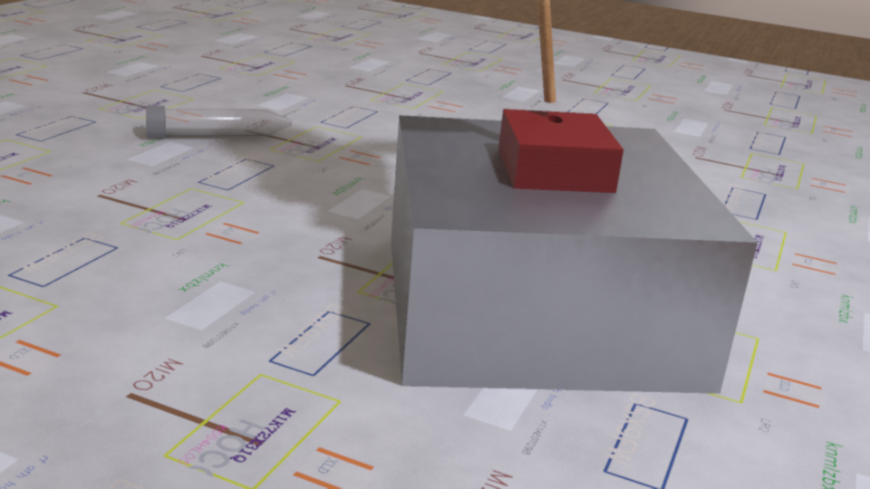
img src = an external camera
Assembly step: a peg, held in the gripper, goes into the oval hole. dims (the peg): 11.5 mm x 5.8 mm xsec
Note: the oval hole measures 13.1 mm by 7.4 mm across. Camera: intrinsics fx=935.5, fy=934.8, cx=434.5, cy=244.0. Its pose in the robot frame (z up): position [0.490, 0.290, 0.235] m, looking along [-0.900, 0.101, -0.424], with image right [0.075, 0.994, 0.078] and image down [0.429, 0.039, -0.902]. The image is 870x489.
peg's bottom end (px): (550, 101)
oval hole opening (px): (555, 119)
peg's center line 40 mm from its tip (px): (544, 19)
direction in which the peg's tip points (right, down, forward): [0.11, 0.94, 0.32]
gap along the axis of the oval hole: 7.4 mm
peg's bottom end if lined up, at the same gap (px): (557, 104)
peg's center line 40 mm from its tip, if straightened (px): (560, 20)
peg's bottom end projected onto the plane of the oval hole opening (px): (548, 115)
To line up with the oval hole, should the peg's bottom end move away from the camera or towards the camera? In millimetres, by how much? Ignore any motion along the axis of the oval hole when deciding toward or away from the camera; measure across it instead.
towards, 5.0 mm
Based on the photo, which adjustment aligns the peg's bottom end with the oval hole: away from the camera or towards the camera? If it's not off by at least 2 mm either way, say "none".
towards
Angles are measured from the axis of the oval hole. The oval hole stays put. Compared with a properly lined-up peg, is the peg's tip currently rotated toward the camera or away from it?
The tip is rotated 5° toward the camera.
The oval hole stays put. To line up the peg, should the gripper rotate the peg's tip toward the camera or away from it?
Rotate the tip 5° away from the camera.
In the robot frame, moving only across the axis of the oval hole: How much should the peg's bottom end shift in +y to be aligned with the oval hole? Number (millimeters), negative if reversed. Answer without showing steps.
2.5
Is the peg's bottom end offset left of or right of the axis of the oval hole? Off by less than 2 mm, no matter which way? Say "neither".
left
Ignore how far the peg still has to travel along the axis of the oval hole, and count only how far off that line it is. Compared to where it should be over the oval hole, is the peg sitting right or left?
left
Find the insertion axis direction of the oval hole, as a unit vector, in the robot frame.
[0.00, 0.00, -1.00]
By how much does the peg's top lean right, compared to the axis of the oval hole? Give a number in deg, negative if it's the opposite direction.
-11
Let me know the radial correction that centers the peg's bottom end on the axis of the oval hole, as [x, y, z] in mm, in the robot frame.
[5.7, 2.5, 0.0]
